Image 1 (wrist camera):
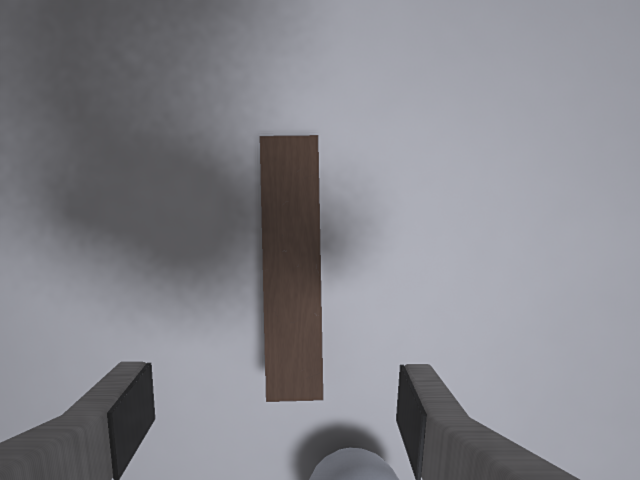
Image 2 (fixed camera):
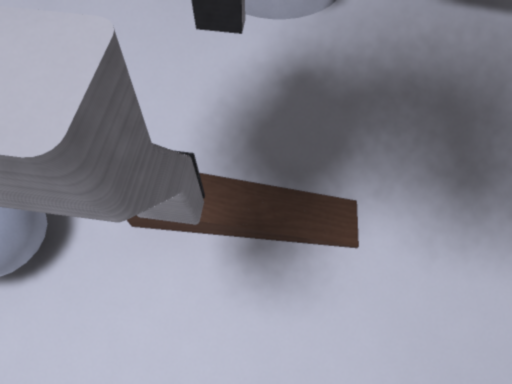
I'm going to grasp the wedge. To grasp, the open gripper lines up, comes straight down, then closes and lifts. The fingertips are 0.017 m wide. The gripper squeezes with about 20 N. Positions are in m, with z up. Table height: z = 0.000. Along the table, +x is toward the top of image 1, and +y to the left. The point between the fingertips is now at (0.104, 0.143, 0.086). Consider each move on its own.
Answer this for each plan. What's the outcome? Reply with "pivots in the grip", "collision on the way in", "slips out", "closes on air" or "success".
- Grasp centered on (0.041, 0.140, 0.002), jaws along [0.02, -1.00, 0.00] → closes on air
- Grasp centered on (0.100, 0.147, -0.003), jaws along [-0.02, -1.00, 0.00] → collision on the way in
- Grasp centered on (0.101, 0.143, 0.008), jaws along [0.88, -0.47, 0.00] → collision on the way in
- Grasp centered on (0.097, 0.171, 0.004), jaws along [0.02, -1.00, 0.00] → collision on the way in
